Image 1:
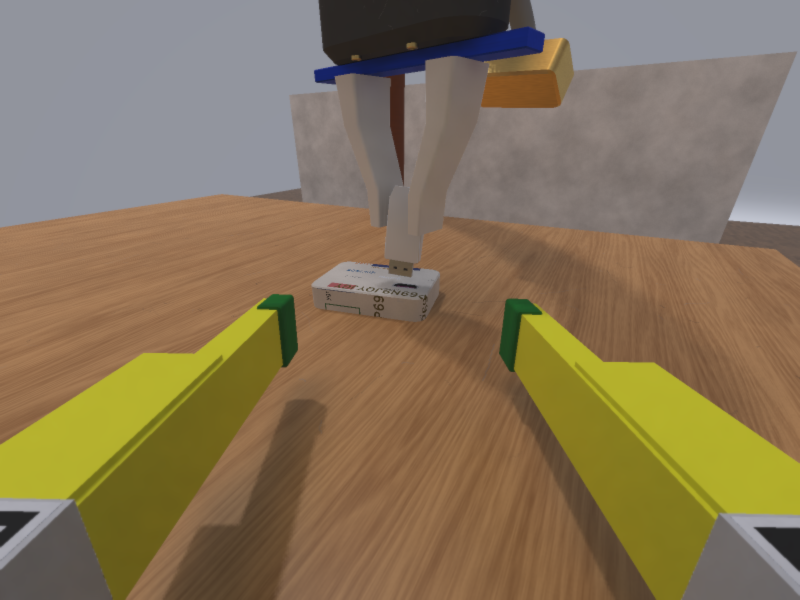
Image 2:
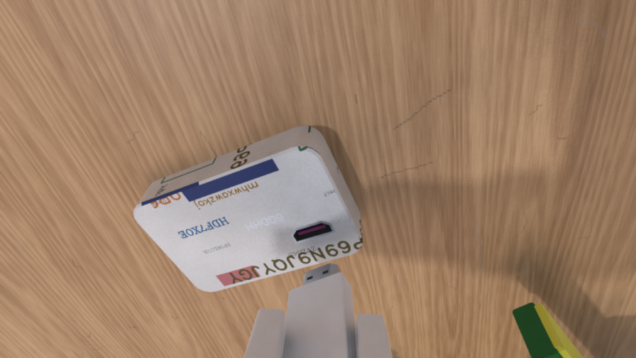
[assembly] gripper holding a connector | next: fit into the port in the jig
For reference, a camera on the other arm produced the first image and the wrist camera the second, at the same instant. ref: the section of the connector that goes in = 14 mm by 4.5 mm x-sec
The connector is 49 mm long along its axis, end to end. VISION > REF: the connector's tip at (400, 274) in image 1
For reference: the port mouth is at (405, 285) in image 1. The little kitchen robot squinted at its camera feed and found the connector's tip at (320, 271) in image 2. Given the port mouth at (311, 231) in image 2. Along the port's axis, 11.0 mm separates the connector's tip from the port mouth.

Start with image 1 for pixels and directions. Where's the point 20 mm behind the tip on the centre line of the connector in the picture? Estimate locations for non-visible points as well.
(404, 240)
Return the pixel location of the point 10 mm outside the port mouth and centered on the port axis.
(405, 270)
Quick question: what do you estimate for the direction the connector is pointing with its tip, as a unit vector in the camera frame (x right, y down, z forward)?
[-0.10, 0.92, 0.37]
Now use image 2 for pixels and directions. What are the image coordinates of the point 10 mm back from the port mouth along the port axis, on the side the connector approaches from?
(309, 250)
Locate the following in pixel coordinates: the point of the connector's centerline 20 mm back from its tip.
(319, 313)
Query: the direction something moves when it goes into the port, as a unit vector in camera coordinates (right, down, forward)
[0.05, -0.58, 0.82]
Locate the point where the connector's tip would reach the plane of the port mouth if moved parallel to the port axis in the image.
(321, 249)
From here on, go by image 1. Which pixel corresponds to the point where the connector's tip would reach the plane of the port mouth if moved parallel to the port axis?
(400, 291)
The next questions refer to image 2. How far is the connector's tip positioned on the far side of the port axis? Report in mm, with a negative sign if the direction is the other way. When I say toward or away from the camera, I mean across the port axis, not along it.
9.1
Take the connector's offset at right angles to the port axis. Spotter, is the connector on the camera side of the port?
No
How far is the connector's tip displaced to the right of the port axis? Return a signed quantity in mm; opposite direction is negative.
4.3
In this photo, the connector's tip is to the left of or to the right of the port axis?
Right
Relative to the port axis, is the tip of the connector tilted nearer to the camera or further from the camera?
Further
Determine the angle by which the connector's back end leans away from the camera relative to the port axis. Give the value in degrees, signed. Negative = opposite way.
-8
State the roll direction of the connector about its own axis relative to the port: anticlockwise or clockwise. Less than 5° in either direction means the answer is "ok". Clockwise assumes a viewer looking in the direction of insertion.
ok
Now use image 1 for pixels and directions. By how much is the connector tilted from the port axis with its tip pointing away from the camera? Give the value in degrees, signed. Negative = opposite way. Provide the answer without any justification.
-5
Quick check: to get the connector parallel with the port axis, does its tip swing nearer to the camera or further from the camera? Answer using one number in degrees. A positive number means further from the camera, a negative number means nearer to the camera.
5
